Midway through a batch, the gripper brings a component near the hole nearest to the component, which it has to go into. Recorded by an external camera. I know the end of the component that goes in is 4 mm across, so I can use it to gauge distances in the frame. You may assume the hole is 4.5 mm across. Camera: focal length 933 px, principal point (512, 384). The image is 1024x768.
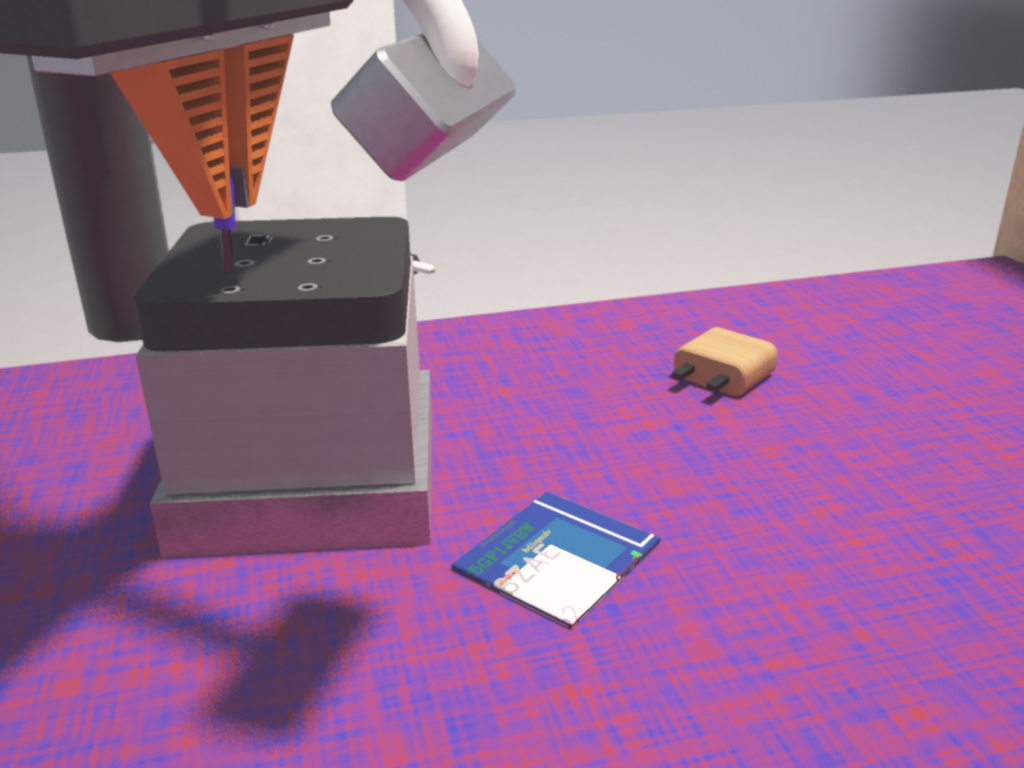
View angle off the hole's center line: 70 degrees
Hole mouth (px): (230, 289)
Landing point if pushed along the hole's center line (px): (231, 290)

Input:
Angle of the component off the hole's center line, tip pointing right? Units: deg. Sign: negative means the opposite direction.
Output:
-4

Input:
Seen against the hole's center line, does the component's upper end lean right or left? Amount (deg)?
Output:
4 degrees right

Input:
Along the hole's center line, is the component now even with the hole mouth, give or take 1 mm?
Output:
No
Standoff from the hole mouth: 8 mm
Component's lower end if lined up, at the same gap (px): (227, 271)
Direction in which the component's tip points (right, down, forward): [-0.06, 0.89, 0.44]
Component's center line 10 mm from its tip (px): (226, 246)
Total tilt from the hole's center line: 4 degrees
